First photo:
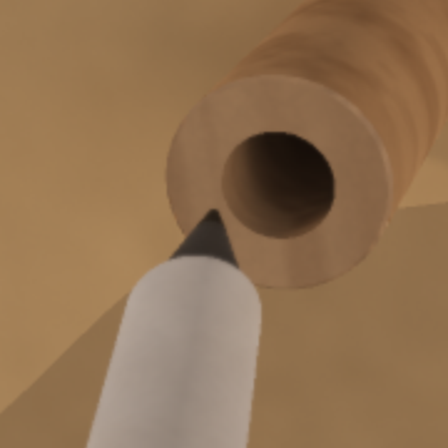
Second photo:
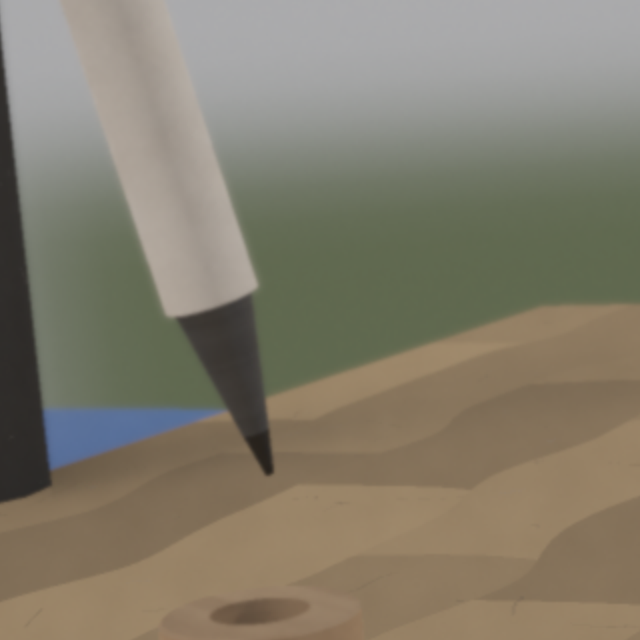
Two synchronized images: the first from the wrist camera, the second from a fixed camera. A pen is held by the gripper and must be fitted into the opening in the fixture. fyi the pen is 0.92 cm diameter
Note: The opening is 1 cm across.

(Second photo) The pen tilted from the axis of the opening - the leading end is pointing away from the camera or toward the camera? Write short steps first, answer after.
If it were straight, the pen would be seen about 79° from end-on
It's seen about 76° from end-on
Its rear end leans 79 - 76 = 3° toward the camera, so its leading end points away from the camera
Answer: Away
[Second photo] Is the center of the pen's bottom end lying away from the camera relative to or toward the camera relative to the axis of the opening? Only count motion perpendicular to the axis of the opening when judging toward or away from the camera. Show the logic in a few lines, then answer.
The second photo: leading end at (269, 474), opening at (259, 611)
The first photo: leading end at (213, 214), opening at (278, 185)
Let g be the gap along the axis, d the offset away from the second photo's camera, and s the offset to the right in the second photo
s ≈ 2.3 mm
In the second photo it looks 13.1 mm out along the axis: 0.97 g + 0.25 d = 13.1
In the first photo it looks 4.7 mm out along the axis: 0.43 g + 0.88 d + 0.19 s = 4.7
Solving: g = 14.0 mm, d = -2.0 mm
Answer: Toward
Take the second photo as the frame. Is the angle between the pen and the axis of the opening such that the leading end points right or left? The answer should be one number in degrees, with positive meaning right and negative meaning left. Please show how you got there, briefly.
Leading end at (269, 474)
30 mm back along its center line: (172, 180)
If it were straight, that would be at (240, 165)
The difference has a component of 68.8 px left
At about 10.64 px/mm, that's 68.8 / 10.64 = 6.5 mm
Its rear end leans asin(6.5 / 30) = 13° that way, so its leading end points right
Answer: 13
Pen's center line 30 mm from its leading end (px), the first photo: (177, 400)
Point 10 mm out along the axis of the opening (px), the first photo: (245, 227)
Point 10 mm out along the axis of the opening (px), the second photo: (250, 512)
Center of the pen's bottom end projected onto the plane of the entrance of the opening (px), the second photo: (283, 613)
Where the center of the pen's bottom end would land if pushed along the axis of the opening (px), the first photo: (263, 155)
